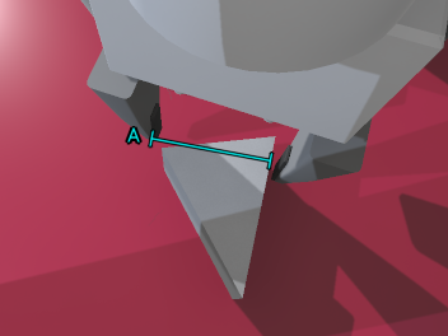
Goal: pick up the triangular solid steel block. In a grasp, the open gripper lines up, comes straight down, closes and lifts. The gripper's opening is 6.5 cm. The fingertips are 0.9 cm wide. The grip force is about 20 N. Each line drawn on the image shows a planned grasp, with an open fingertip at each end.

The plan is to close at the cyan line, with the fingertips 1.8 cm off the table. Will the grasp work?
No
